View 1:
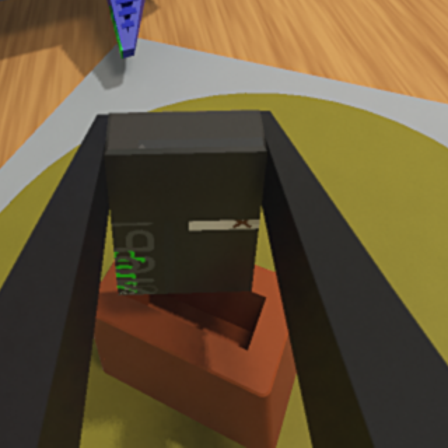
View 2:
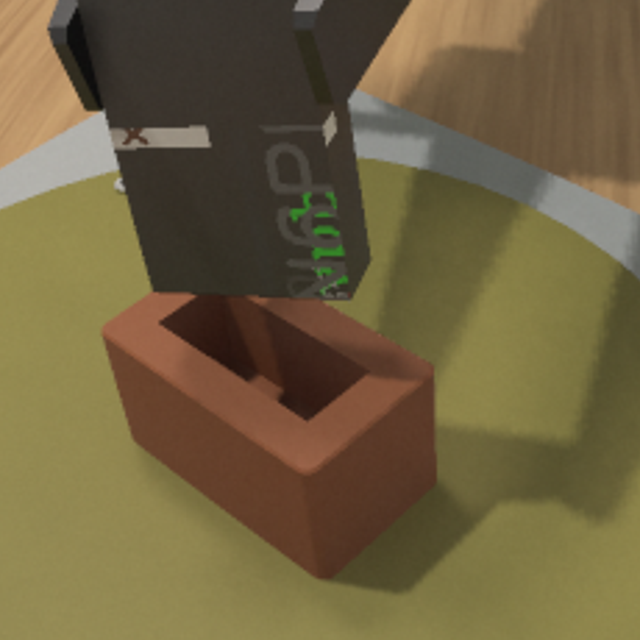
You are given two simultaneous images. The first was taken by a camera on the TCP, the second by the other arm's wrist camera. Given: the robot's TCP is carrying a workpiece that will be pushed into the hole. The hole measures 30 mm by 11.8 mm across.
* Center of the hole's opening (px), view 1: (193, 295)
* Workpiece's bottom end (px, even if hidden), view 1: (184, 272)
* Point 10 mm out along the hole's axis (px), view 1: (189, 266)
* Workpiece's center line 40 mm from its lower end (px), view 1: (185, 143)
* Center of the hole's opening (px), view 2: (259, 346)
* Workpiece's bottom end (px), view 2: (261, 279)
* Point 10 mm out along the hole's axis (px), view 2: (250, 289)
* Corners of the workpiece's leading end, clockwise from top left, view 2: (183, 260), (365, 266), (348, 301), (159, 293)
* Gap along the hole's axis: 10 mm
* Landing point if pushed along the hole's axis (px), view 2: (270, 339)
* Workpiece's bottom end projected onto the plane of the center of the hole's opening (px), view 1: (189, 303)
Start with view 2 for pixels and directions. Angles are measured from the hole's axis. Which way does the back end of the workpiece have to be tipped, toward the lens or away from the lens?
Toward the lens
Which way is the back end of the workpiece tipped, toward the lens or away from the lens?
Away from the lens
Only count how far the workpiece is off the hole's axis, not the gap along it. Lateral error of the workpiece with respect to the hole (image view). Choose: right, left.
Right
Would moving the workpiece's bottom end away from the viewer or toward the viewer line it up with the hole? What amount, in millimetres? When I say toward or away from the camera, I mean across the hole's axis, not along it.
Toward, 1 mm
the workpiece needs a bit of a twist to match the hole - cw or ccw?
cw
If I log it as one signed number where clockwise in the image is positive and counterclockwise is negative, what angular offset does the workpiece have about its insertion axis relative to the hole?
-28°
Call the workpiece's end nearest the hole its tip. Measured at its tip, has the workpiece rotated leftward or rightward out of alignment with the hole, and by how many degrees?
Rightward, 3°
